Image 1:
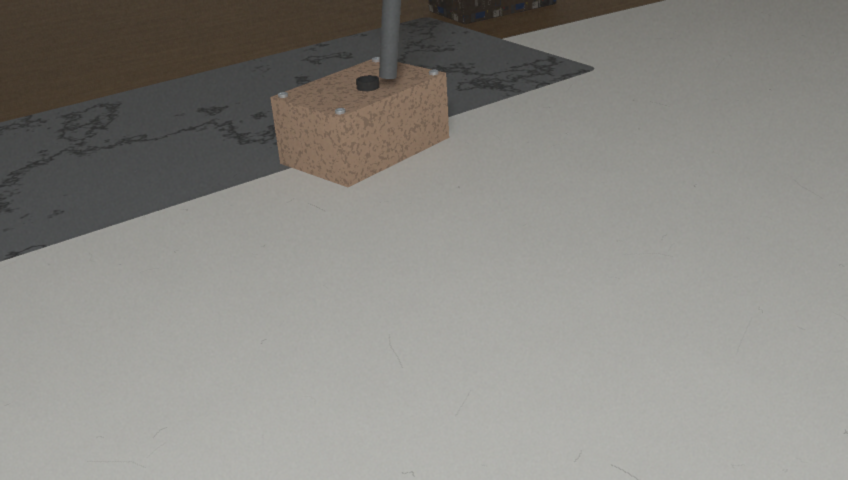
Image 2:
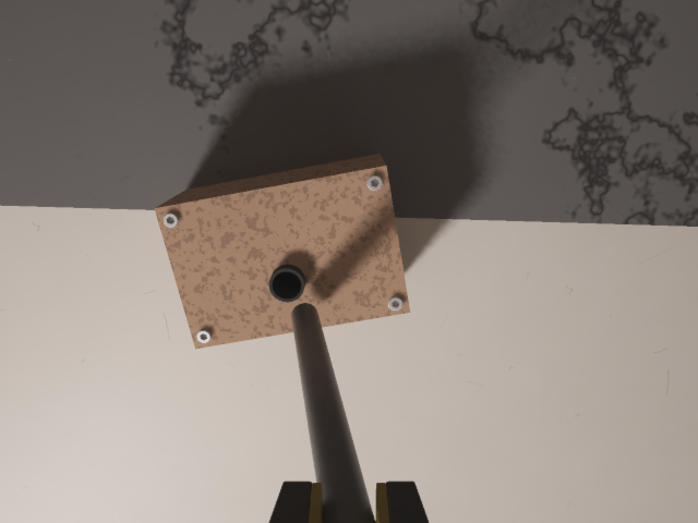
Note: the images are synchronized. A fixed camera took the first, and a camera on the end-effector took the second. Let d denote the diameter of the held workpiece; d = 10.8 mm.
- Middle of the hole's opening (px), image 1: (367, 78)
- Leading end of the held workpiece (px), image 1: (387, 76)
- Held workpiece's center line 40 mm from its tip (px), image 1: (391, 9)
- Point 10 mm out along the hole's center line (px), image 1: (365, 63)
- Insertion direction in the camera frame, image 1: [0.06, 0.88, 0.48]
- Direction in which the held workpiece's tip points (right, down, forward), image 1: [-0.07, 0.92, 0.39]
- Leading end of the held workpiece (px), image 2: (304, 315)
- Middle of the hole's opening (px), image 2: (286, 285)
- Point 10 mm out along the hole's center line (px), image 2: (283, 294)
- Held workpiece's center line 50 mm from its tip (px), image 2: (317, 376)
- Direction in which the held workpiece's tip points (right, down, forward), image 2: [-0.16, -0.29, 0.94]
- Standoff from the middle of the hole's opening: 2.3 mm
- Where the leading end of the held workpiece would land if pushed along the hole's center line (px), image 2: (305, 313)
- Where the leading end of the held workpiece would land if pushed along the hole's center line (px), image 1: (388, 80)
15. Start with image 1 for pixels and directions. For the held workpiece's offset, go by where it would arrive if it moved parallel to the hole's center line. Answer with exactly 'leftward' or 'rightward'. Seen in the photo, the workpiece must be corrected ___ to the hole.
leftward
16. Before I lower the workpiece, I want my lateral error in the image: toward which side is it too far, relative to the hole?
The right.
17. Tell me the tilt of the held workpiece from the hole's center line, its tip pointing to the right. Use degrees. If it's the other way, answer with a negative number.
-7.7
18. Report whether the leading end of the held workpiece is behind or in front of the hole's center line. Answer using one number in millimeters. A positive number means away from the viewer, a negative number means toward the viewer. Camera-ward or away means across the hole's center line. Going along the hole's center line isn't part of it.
-6.1
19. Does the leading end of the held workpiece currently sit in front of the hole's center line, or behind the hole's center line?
In front
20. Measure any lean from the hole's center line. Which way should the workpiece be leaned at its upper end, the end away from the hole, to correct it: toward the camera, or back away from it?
Toward the camera
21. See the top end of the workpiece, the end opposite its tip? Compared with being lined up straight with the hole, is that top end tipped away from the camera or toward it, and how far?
Away from the camera, 4.8 degrees.
